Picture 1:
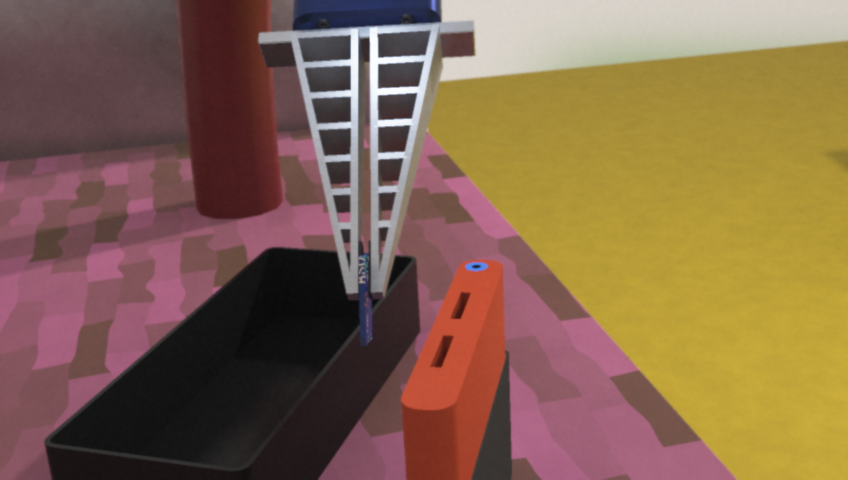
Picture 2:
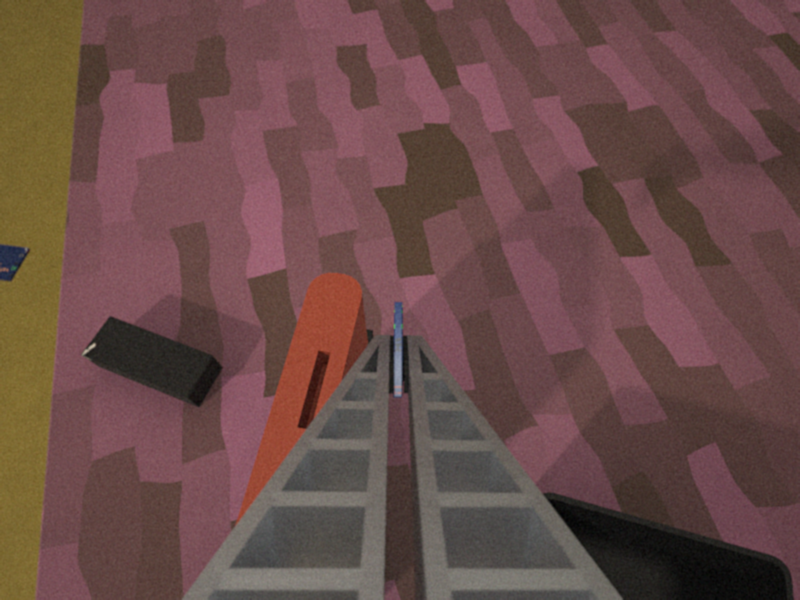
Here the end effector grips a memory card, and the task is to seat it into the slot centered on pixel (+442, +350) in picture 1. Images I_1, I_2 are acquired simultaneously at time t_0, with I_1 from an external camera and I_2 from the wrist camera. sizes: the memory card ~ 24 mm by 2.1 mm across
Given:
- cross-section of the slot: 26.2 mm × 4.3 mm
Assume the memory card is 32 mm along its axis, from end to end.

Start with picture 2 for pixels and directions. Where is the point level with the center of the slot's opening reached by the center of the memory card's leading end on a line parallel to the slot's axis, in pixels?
[399, 363]
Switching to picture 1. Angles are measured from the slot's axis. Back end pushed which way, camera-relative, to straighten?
Toward the camera.
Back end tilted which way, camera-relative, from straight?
Away from the camera.
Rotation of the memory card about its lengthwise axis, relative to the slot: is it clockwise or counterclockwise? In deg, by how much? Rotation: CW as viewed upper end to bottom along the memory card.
Counterclockwise, 10°
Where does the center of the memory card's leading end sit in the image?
[366, 342]
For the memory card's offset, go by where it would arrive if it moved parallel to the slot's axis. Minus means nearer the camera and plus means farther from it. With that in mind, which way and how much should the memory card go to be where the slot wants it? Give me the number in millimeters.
+6.6 mm
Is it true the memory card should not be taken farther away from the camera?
No
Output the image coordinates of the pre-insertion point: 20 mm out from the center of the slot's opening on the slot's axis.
[439, 302]
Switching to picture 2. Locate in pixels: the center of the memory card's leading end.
[399, 353]
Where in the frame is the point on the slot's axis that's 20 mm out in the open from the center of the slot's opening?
[304, 366]
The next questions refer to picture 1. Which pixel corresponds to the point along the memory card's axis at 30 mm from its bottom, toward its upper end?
[364, 260]
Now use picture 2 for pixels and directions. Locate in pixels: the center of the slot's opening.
[314, 388]
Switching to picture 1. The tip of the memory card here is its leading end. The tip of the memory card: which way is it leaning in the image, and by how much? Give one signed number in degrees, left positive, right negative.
3°
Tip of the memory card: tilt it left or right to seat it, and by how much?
Right by 3°
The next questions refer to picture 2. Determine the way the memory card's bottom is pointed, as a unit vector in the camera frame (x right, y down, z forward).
[0.00, 0.14, 0.99]
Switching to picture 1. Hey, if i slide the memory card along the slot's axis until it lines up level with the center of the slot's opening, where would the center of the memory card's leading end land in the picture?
[368, 363]
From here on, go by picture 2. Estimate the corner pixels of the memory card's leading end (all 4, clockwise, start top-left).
[396, 316], [403, 316], [402, 392], [396, 392]
